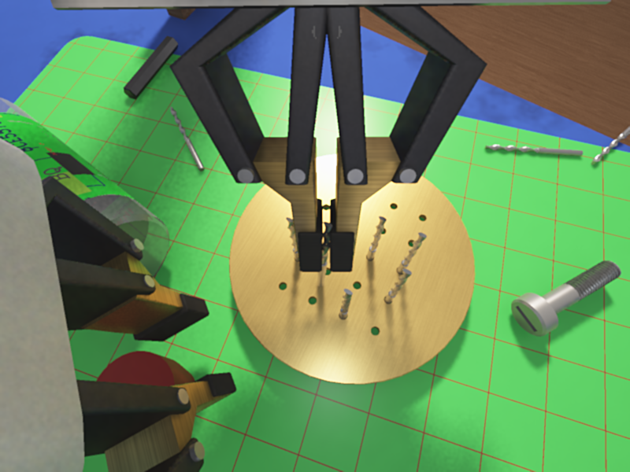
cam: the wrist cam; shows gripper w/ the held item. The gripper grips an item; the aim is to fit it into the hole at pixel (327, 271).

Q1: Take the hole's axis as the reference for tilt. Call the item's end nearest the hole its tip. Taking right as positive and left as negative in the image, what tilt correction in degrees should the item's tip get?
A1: 4°
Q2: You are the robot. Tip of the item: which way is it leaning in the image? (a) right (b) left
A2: b
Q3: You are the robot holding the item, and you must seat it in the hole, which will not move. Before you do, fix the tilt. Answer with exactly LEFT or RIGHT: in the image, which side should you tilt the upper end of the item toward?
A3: LEFT
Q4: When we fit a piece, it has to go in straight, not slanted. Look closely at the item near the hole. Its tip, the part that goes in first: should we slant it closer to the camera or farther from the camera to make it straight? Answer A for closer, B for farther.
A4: B
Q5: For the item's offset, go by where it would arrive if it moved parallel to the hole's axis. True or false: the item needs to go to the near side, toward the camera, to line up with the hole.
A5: False
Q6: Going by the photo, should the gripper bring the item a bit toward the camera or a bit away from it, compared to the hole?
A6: A bit away from the camera, 6 mm.
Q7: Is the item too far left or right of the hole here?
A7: left
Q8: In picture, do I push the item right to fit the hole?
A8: Yes
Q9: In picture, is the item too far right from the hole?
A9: No
